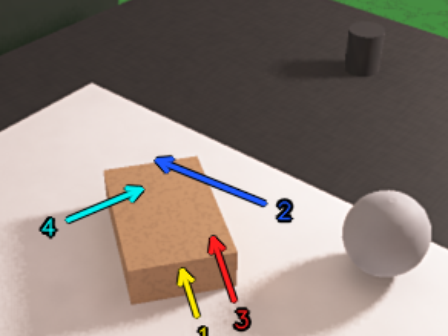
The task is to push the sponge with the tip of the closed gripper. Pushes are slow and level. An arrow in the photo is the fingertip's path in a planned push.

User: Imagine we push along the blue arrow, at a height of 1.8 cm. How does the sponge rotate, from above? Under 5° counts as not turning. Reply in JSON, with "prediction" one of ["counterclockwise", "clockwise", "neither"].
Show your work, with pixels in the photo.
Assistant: The push goes from (264, 203) to (157, 160).
In the photo, it goes mostly left.
The center of mass is at (166, 225).
The push's line passes above the center of mass.
Pushing left, above the center of mass, turns it counterclockwise.
Answer: {"prediction": "counterclockwise"}
